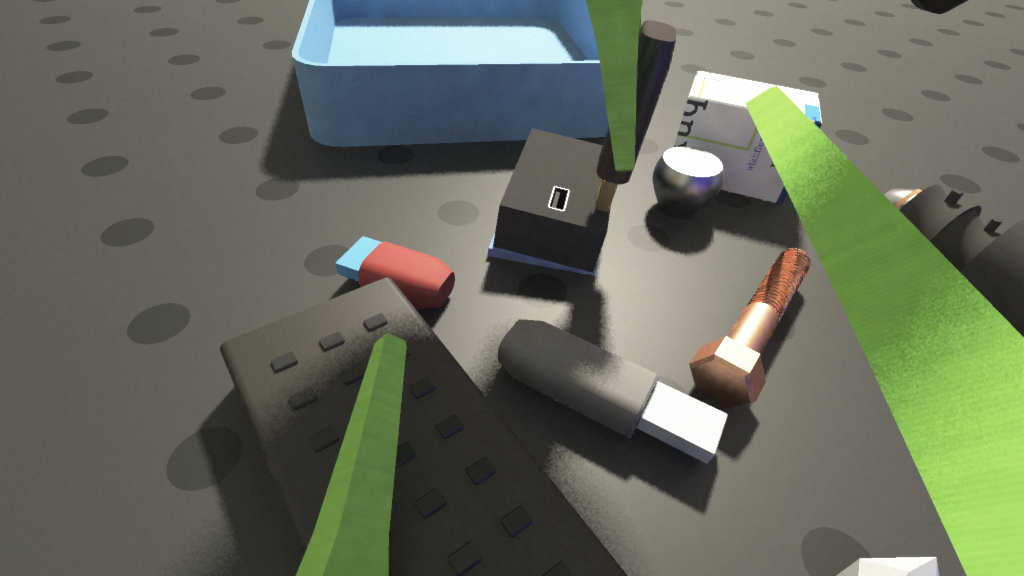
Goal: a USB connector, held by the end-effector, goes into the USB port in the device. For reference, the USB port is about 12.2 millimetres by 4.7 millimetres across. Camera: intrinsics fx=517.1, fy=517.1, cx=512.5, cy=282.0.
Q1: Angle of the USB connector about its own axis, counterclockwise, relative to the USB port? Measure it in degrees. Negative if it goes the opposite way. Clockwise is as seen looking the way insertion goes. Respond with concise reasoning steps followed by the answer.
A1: Across its tip, its midline runs from (596, 198) to (610, 202)
Matched to the USB port, that would run from (596, 198) to (610, 202)
So it's rolled about 0°
So: 0
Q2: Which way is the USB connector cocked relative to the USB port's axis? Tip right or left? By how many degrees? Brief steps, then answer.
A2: Tip at (603, 200)
50 mm back along its center line: (654, 44)
If it were straight, that would be at (654, 44)
The difference has a component of 0.0 px right
At about 3.86 px/mm, that's 0.0 / 3.86 = 0.0 mm
Its rear end leans asin(0.0 / 50) = 0° that way
So: 0 deg
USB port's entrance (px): (559, 198)
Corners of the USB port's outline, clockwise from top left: (555, 186), (568, 190), (563, 210), (549, 206)
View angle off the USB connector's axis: 57 deg
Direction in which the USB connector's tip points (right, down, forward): [-0.15, 0.71, 0.69]
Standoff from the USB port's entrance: 1.9 mm
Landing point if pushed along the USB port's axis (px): (601, 205)
